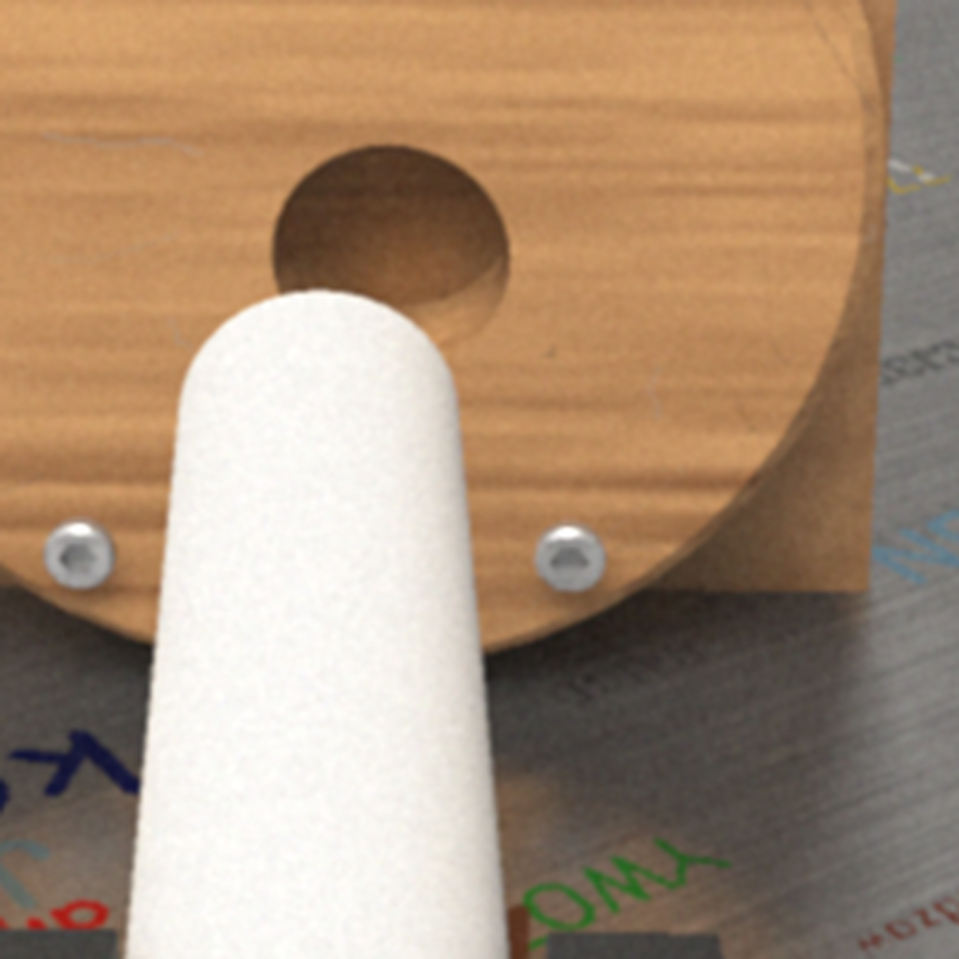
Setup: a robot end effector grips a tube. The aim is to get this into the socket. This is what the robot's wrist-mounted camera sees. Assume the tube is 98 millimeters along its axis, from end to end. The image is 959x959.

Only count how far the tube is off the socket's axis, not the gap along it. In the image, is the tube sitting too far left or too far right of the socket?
Left
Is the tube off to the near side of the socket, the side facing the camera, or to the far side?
near
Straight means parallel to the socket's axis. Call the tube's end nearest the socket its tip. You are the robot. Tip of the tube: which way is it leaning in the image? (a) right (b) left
b
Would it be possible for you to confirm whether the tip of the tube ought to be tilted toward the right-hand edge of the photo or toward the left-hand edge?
It ought to be tilted toward the right-hand edge.
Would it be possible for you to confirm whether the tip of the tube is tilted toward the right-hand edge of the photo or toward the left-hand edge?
It is tilted toward the left-hand edge.
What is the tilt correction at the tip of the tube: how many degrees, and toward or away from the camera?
2° away from the camera
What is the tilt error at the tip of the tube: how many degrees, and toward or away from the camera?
2° toward the camera
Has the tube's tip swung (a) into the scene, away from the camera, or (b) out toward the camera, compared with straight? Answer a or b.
b
